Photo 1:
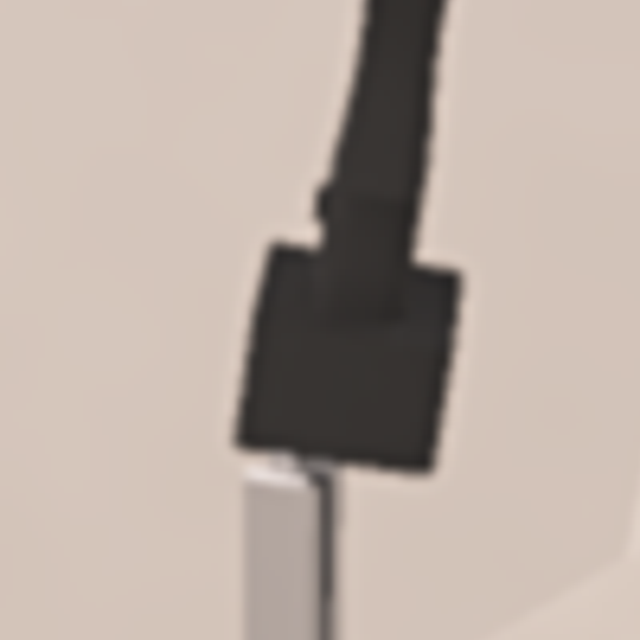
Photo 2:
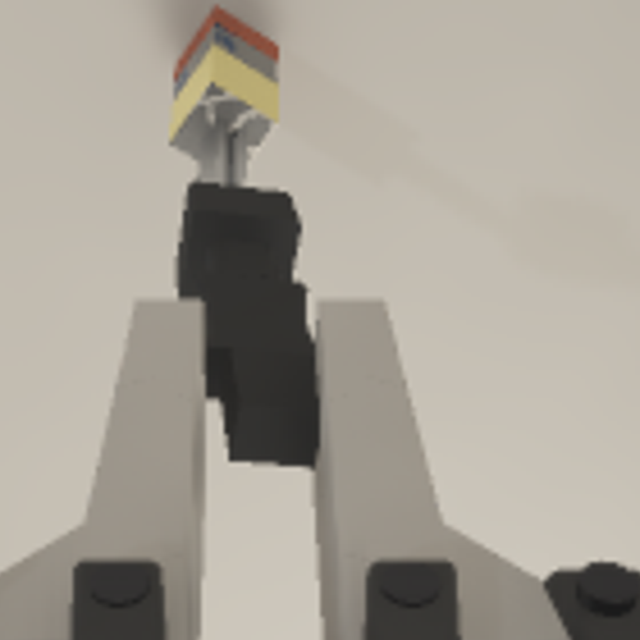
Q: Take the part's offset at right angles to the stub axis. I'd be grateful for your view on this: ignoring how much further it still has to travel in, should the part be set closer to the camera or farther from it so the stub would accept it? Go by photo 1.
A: farther

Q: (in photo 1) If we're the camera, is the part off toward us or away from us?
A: toward us

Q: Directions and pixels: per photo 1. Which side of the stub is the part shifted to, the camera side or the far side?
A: The camera side, 2 mm.

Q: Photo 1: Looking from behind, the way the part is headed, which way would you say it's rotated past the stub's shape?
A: Counterclockwise.

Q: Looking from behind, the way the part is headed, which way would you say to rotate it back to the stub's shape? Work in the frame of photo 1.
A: Clockwise.

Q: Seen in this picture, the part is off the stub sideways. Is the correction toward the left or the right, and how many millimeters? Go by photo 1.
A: Toward the left, 3 mm

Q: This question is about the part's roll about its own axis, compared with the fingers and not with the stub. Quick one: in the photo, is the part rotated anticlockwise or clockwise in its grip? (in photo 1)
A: It's rotated clockwise in its grip.

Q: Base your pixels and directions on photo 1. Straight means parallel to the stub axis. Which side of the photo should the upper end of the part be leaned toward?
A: The left.

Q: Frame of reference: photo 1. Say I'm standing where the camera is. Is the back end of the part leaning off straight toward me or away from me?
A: Toward

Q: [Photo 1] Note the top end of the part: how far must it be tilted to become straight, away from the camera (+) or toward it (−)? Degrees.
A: 5°

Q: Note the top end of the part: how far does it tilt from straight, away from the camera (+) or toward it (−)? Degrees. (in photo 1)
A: -5°
